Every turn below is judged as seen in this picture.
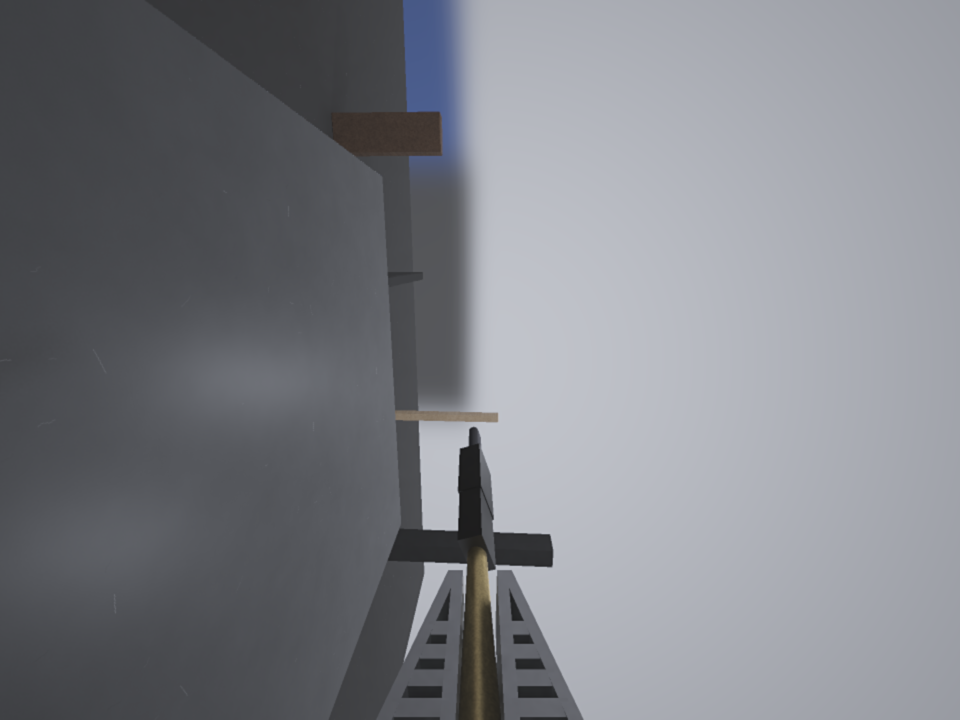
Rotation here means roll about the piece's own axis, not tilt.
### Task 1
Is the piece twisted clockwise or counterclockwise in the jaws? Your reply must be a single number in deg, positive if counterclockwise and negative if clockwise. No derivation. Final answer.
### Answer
17
